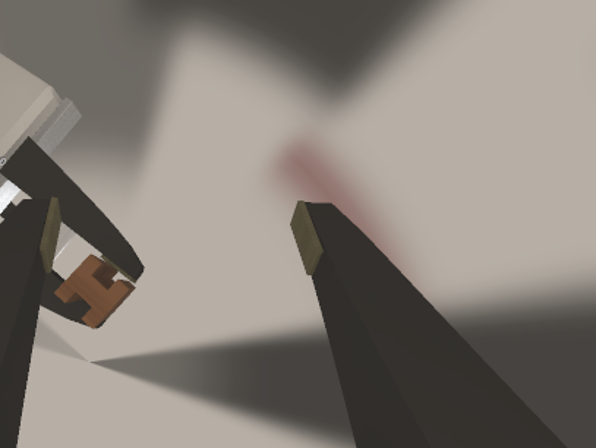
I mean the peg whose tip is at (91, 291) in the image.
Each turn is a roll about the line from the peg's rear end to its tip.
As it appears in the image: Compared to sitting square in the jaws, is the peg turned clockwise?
Yes

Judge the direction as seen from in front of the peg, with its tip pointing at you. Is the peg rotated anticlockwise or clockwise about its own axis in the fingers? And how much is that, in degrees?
Clockwise, 4.6°

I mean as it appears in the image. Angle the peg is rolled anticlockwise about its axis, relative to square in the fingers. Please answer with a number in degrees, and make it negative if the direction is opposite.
-4.6

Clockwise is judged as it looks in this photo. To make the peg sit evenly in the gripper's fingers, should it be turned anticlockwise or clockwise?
Anticlockwise

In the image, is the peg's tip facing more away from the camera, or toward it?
Toward
